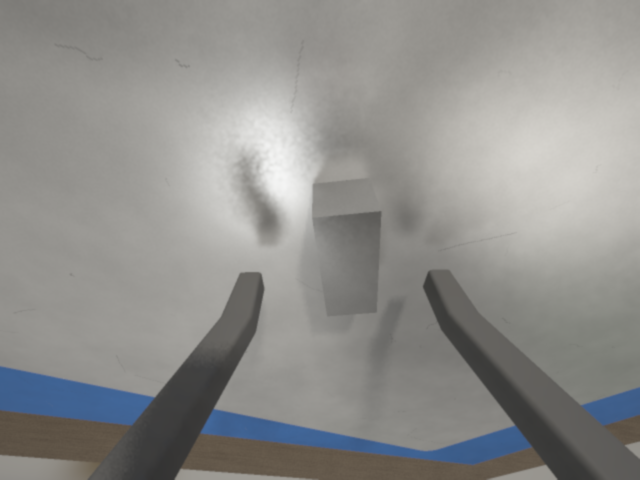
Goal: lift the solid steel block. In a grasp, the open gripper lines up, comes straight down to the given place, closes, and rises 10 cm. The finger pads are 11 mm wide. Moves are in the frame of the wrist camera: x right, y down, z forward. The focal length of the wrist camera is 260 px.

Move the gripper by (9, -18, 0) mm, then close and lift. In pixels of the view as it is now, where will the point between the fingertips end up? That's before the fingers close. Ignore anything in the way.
(366, 238)

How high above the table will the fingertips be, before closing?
10 mm

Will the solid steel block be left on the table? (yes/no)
no
